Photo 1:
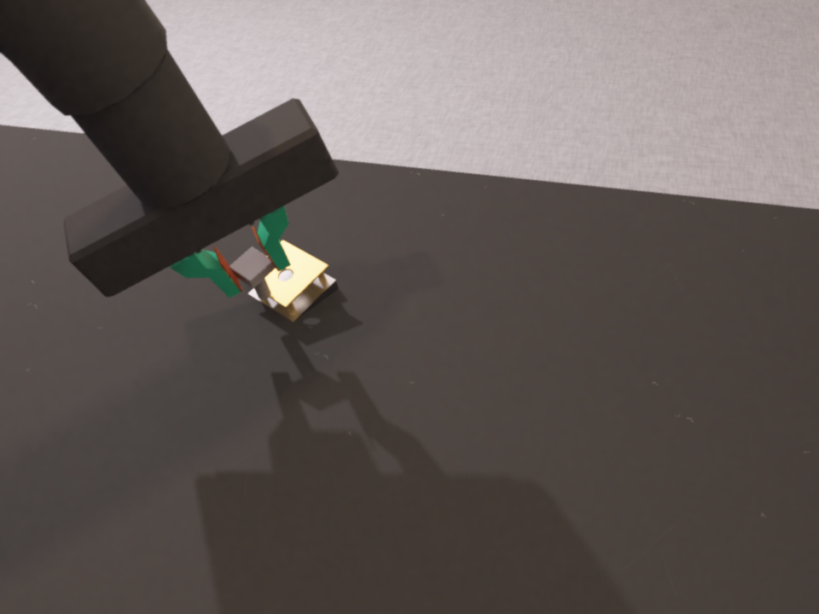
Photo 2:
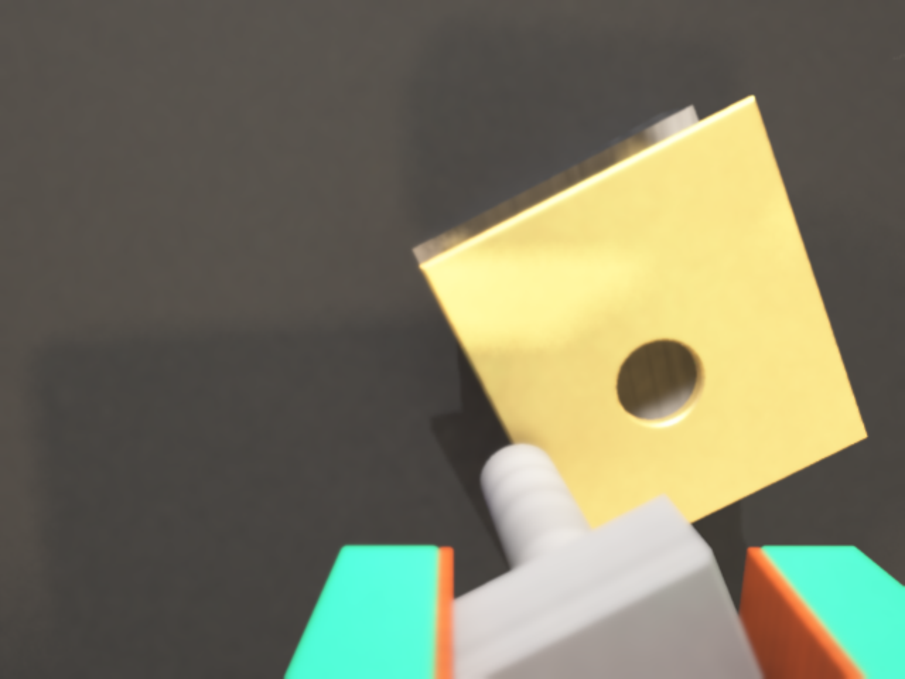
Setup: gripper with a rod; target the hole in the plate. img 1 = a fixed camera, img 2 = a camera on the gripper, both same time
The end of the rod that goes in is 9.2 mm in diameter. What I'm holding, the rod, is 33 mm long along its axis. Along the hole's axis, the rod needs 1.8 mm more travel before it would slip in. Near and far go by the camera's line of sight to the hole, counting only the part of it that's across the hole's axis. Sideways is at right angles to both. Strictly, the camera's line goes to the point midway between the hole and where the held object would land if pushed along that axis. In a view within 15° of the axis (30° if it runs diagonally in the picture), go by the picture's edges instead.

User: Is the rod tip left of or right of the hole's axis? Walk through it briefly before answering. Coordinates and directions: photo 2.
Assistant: Tip at [516, 475], hole at [660, 383]
Gap along the axis ≈ 1.8 mm
Pushed straight in, it lands at [514, 469]
Its miss has a component of 141.4 px left
Scale that way ≈ 7.91 px/mm
Offset = 141.4 / 7.91 = 17.9 mm
Final answer: left
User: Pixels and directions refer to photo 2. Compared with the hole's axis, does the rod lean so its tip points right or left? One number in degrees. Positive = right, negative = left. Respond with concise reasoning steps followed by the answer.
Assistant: Tip at [516, 475]
20 mm back along its center line: [570, 589]
If it were straight, that would be at [556, 575]
The difference has a component of 14.6 px right
At about 10.62 px/mm, that's 14.6 / 10.62 = 1.4 mm
Its rear end leans asin(1.4 / 20) = 4° that way, so its tip points left
Final answer: -4
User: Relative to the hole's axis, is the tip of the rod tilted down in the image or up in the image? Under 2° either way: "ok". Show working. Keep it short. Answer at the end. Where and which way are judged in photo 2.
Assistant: Tip at [516, 475]
20 mm back along its center line: [570, 589]
If it were straight, that would be at [556, 575]
The difference has a component of 16.1 px down in the image
At about 9.42 px/mm, that's 16.1 / 9.42 = 1.7 mm
Its rear end leans asin(1.7 / 20) = 5° that way, so its tip points up in the image
Final answer: up
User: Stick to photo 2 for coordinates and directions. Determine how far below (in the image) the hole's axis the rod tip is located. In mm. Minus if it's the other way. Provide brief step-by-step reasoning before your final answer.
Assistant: Tip at [516, 475], hole at [660, 383]
Gap along the axis ≈ 1.8 mm
Pushed straight in, it lands at [514, 469]
Its miss has a component of 80.8 px down in the image
Scale that way ≈ 7.55 px/mm
Offset = 80.8 / 7.55 = 10.7 mm
Final answer: 10.7
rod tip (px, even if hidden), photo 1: [264, 294]
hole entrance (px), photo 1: [285, 274]
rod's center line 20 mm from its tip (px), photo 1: [256, 276]
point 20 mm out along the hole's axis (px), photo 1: [275, 255]
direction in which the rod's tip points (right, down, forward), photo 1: [0.10, 0.58, 0.81]
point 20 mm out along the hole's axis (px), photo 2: [746, 452]
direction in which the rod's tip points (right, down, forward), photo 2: [-0.16, -0.33, 0.93]
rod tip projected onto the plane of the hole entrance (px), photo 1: [265, 296]
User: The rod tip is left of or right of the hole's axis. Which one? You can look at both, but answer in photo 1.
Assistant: left
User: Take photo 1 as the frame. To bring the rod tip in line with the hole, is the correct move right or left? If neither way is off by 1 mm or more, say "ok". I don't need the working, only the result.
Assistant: right
